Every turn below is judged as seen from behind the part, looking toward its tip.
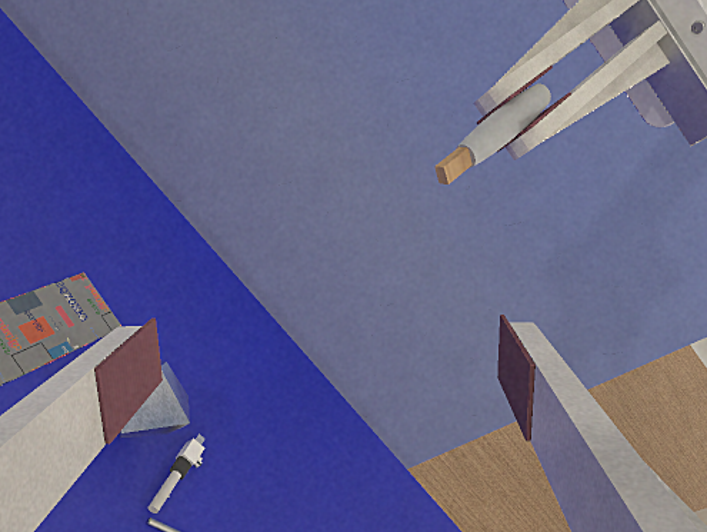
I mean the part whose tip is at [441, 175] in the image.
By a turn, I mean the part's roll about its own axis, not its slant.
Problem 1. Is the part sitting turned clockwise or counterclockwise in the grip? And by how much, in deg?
31° counterclockwise

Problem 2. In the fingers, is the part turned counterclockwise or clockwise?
Counterclockwise

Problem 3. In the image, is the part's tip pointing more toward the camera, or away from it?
Toward
